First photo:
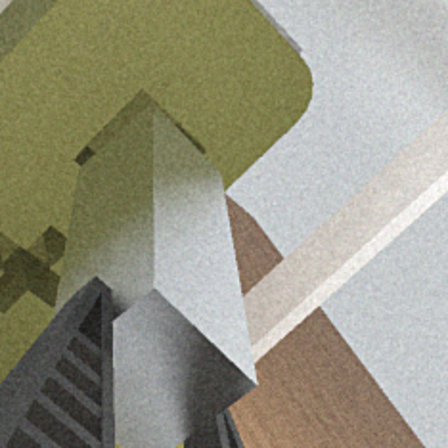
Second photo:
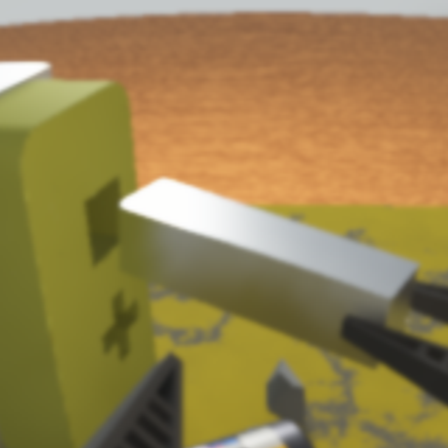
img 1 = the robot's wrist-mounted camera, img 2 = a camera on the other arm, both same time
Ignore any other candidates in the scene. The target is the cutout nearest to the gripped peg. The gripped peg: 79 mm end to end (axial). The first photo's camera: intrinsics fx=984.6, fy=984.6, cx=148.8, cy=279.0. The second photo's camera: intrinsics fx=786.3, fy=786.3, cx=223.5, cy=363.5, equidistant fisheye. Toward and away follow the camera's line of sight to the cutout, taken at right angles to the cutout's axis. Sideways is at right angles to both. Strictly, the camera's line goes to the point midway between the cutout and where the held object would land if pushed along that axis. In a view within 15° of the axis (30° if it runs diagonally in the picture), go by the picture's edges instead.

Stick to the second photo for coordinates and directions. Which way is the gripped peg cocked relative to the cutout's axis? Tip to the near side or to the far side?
Far side
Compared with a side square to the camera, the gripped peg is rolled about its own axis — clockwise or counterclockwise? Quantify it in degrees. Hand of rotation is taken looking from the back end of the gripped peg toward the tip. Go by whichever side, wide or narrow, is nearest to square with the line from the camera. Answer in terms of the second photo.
Counterclockwise, 32.3°
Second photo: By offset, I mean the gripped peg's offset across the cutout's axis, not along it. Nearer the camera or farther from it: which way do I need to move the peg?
Farther from it.
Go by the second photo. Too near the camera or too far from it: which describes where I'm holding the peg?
Too near the camera.
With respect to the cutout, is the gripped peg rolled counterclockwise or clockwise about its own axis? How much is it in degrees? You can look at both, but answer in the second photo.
Clockwise, 1.5°
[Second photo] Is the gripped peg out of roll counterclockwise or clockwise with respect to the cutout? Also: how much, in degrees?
Clockwise, 1.5°
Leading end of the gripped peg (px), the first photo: (149, 170)
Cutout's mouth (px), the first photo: (141, 156)
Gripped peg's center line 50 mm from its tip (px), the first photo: (150, 282)
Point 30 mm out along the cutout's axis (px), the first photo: (170, 217)
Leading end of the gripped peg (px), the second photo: (141, 224)
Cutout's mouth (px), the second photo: (107, 221)
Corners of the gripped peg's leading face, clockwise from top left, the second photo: (118, 204), (163, 180), (161, 243), (118, 270)
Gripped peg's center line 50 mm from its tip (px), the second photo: (294, 278)
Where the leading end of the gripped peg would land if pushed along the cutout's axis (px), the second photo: (104, 220)
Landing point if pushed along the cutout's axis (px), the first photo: (138, 148)
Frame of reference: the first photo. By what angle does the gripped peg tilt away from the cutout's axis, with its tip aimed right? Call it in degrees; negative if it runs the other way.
9.2
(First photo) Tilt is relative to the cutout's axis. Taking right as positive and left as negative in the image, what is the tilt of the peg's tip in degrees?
9.2°
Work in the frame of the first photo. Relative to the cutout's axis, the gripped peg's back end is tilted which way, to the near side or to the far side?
Near side
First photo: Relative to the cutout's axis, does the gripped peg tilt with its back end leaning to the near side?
Yes
